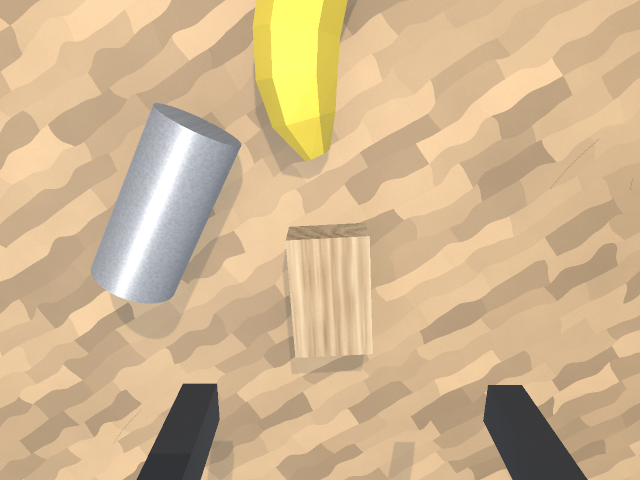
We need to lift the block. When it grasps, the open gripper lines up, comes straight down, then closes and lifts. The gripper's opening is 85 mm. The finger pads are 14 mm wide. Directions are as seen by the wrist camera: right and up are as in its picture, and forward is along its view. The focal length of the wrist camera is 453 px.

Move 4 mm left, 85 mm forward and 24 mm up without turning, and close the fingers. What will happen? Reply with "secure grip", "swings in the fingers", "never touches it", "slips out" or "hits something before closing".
secure grip

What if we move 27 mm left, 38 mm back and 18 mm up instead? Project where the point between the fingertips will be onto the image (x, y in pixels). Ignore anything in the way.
(249, 382)

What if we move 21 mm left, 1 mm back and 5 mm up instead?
(284, 388)

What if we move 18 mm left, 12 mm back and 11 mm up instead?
(292, 377)

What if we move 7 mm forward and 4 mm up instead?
(350, 382)
